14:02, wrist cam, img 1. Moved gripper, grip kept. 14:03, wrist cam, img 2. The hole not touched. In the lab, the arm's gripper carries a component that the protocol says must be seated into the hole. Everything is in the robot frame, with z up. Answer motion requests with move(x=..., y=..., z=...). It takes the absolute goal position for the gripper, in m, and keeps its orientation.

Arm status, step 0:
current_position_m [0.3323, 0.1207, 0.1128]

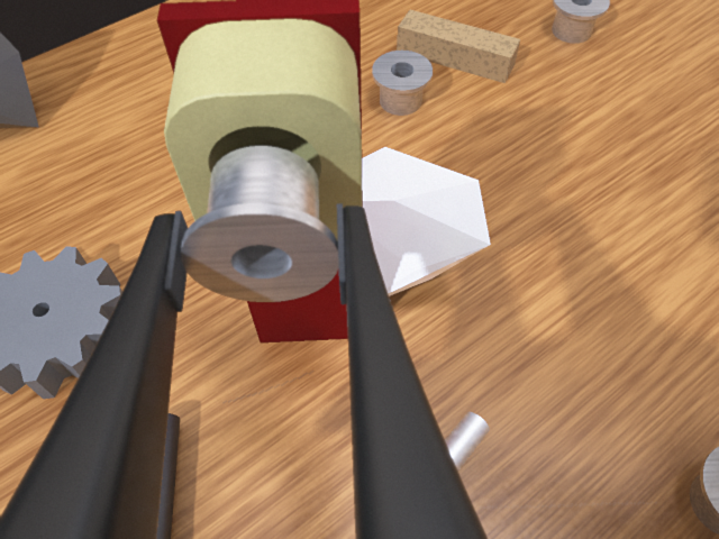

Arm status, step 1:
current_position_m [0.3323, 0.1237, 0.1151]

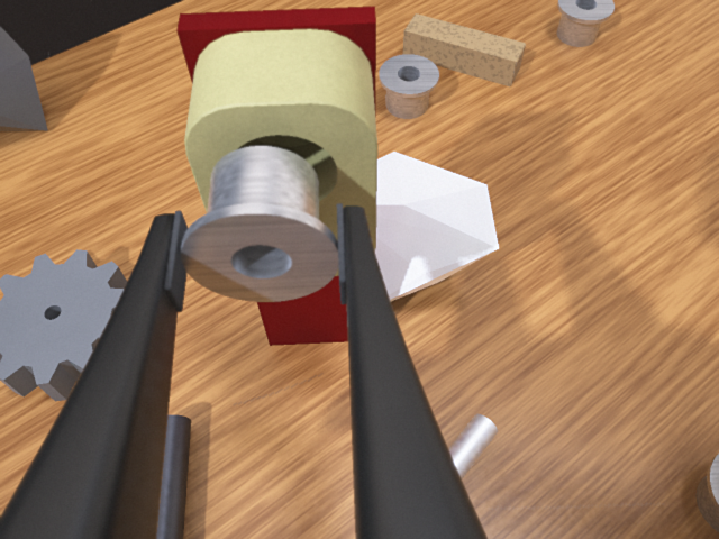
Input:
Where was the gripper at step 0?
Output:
[0.3323, 0.1207, 0.1128]
